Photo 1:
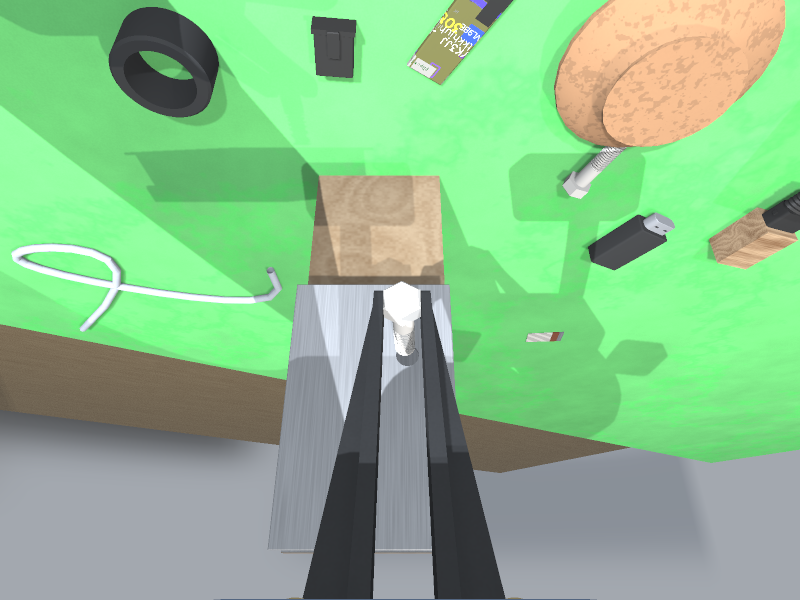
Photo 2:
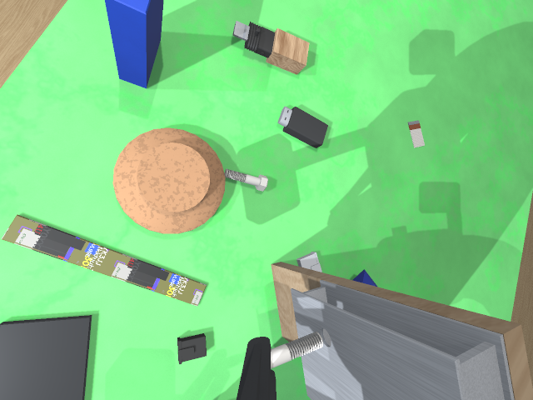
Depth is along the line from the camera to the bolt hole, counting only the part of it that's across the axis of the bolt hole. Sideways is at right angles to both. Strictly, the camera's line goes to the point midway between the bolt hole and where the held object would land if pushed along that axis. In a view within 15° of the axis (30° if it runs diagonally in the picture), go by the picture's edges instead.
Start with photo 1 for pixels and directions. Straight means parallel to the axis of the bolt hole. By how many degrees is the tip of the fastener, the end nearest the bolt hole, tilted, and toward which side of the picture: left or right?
2° to the right
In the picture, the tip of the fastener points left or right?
right
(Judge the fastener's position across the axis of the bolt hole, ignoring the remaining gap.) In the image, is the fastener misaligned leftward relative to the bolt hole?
Yes
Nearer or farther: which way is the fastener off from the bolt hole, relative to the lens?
Farther
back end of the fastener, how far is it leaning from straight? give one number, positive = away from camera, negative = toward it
+3°
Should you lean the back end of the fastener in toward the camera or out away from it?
toward
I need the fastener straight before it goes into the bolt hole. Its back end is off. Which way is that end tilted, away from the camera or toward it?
Away from the camera.
